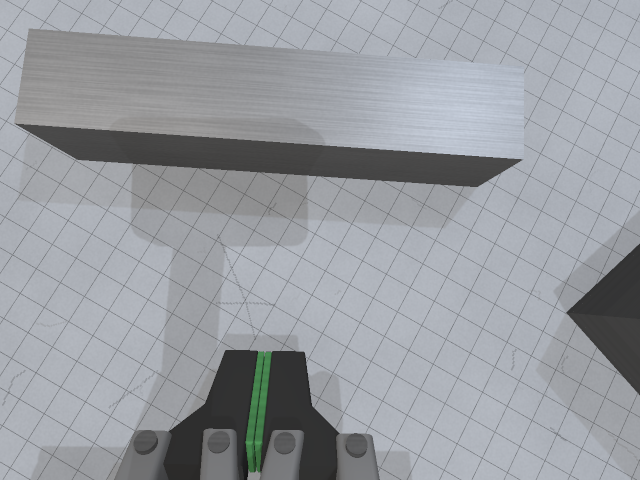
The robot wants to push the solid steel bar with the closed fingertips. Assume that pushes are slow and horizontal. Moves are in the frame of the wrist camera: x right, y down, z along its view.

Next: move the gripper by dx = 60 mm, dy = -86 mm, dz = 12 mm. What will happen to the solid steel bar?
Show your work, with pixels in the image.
The push goes from (265, 366) to (469, 69).
In the image, it goes mostly up.
The center of mass is at (280, 117). Projected to the push's height, it's at (281, 124).
The push's line passes right of the center of mass.
Pushing up, right of the center of mass, turns it counterclockwise.
Answer: It slides, and turns counterclockwise by about 25° (seen from above).
